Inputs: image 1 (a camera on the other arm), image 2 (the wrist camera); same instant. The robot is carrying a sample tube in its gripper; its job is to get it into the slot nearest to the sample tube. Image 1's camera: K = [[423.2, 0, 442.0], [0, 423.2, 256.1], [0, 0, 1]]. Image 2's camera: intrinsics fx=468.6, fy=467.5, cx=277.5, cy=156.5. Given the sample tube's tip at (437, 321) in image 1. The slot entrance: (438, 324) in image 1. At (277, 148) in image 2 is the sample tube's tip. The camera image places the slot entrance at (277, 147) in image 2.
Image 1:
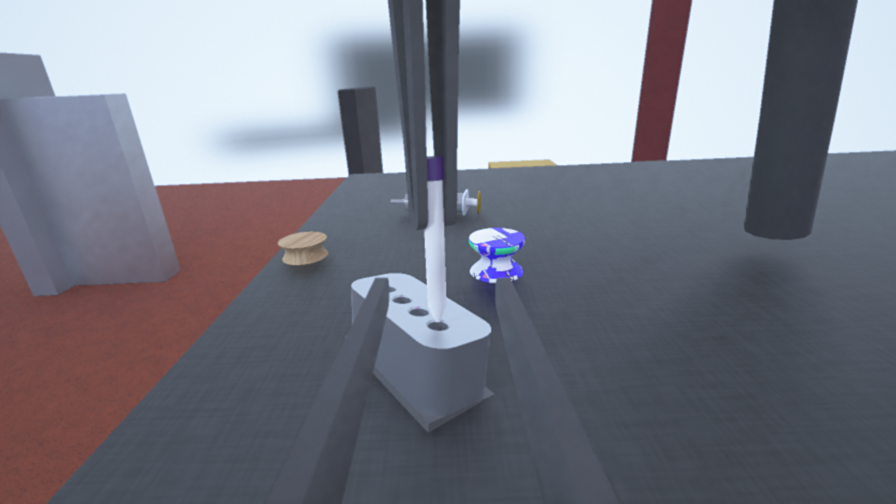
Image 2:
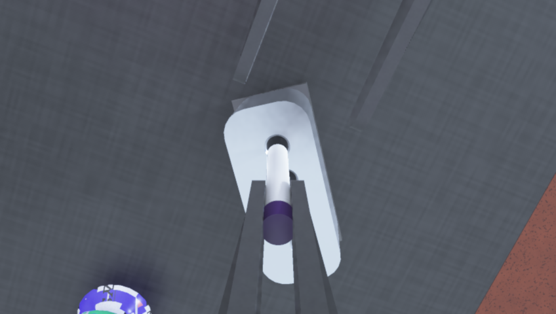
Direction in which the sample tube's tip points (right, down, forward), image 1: [0.03, 0.95, 0.32]
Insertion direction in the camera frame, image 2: [0.08, -0.30, 0.95]
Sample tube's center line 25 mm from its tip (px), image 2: (277, 168)
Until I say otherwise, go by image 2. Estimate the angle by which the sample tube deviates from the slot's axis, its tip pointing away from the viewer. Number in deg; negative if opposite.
-1
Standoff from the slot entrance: 2 mm
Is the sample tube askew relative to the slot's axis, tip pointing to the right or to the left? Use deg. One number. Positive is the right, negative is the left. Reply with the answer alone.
-5
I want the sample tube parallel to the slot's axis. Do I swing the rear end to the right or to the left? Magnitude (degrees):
5° left
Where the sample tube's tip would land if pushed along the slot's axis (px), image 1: (437, 324)
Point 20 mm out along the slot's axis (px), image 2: (272, 161)
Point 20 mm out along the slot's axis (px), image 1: (440, 284)
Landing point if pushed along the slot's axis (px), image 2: (277, 146)
